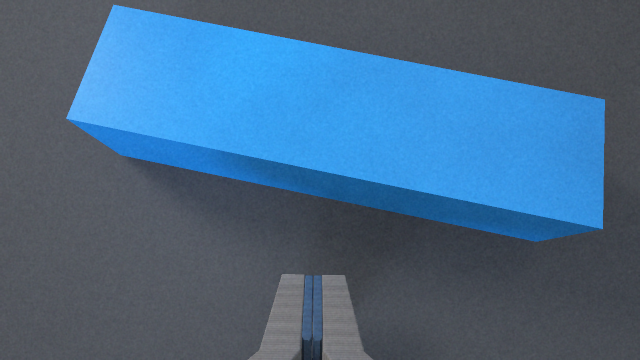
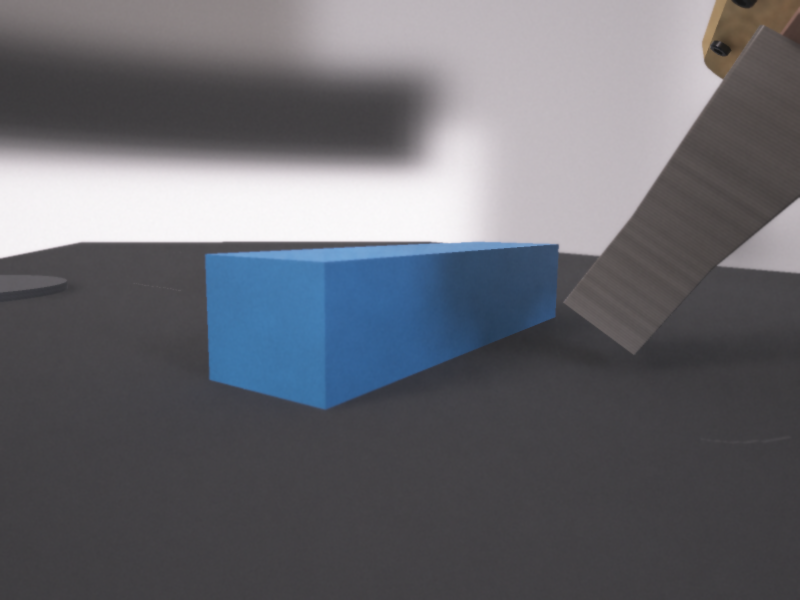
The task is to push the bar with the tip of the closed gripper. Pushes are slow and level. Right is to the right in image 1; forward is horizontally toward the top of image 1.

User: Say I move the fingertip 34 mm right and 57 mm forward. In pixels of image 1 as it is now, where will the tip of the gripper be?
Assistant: (428, 109)

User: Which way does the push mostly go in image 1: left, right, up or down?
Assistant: up

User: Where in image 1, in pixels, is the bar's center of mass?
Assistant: (337, 130)

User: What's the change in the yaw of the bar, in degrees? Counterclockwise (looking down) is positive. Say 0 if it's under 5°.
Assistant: 32

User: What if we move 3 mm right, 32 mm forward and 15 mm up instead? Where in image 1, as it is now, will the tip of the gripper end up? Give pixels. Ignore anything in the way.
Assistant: (326, 176)

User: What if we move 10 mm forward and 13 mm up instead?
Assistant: (313, 267)
